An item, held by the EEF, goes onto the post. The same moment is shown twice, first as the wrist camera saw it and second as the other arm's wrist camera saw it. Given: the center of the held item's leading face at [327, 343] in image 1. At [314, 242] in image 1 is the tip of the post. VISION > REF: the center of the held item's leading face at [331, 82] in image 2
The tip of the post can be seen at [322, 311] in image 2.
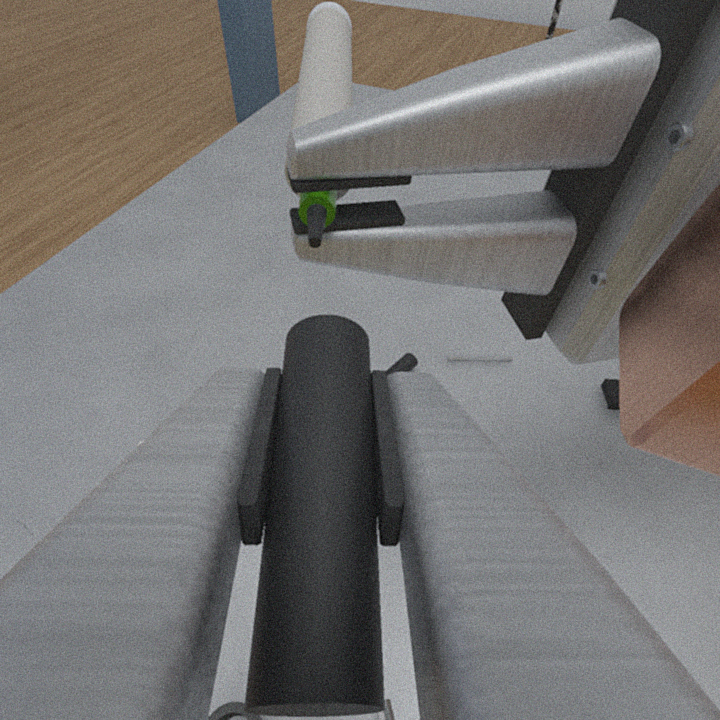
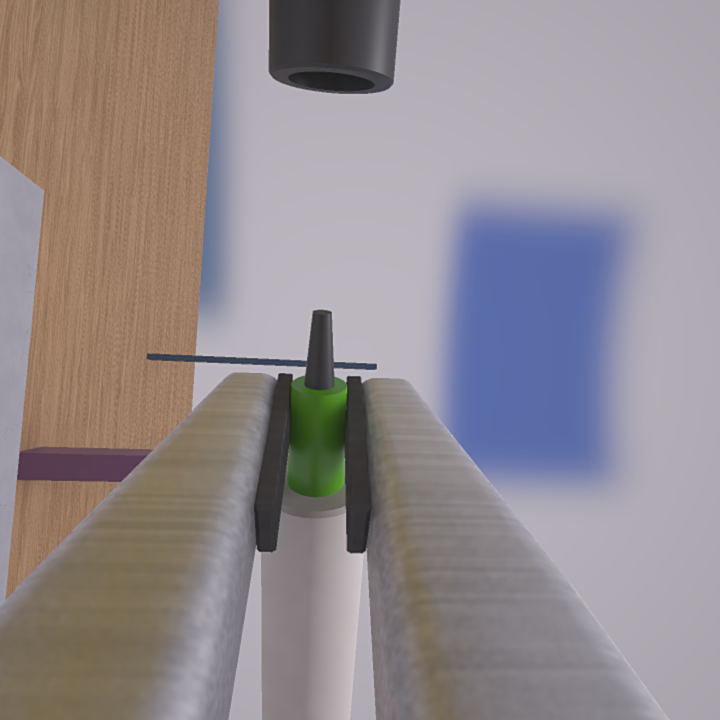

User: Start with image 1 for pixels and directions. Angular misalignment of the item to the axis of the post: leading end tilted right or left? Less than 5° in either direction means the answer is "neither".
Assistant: neither
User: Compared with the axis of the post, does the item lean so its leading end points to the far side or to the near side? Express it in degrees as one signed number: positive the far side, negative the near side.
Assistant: 0
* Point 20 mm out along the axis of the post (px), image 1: [309, 319]
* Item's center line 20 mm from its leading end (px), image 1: [323, 460]
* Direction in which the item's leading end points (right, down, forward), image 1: [-0.01, -0.76, 0.65]
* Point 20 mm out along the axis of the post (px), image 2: [329, 138]
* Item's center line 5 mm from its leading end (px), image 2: [334, 25]
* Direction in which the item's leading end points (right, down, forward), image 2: [-0.07, 0.94, 0.33]
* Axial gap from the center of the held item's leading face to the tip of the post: 25 mm
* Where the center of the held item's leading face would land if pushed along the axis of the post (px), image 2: [322, 318]
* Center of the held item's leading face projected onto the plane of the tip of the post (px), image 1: [330, 243]
